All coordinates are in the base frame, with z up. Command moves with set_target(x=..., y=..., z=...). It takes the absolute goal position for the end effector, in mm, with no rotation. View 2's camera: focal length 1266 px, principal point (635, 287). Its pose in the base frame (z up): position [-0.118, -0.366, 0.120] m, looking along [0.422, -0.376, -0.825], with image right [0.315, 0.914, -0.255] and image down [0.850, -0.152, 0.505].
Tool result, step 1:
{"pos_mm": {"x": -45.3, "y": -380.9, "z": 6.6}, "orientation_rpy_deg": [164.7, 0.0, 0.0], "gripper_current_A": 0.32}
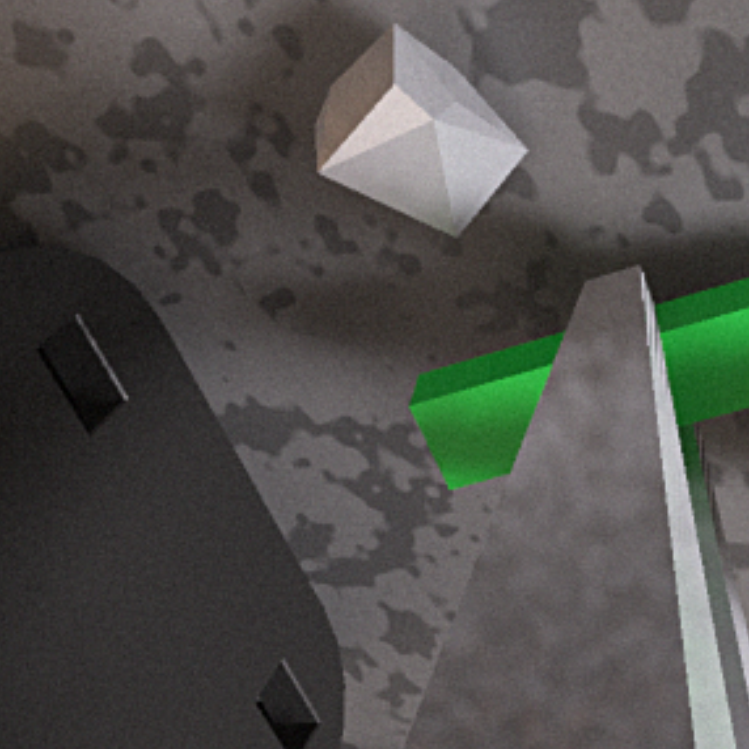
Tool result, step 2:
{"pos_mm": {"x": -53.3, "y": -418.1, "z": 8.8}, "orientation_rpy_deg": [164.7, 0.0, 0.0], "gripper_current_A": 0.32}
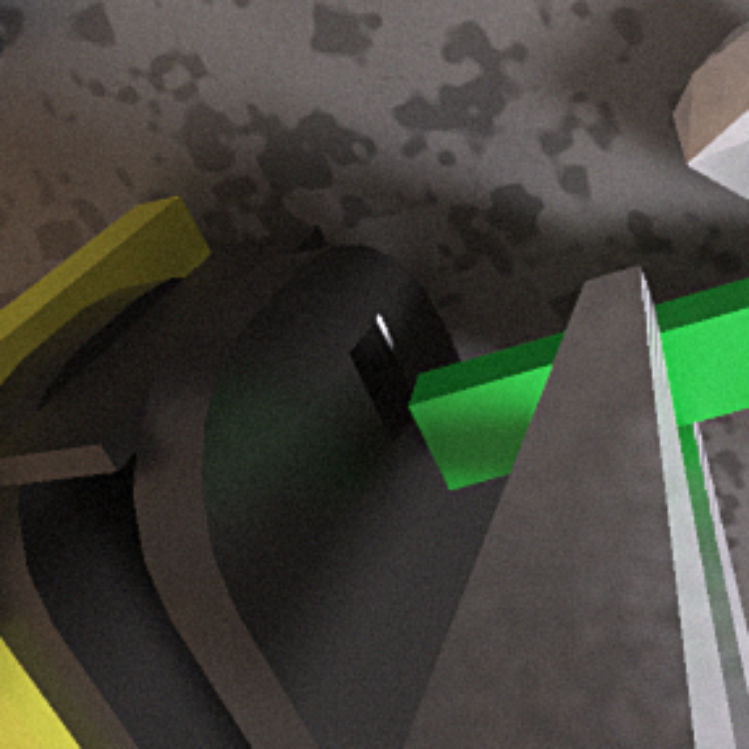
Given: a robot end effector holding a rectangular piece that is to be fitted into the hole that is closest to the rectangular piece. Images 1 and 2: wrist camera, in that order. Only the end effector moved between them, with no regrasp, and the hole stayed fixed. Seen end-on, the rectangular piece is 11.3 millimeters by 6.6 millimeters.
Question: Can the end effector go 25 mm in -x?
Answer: set_target(x=-78.3, y=-418.1, z=8.8)
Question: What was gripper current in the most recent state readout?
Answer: 0.32 A
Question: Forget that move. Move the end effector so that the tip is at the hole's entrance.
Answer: set_target(x=-59.4, y=-422.3, z=6.8)
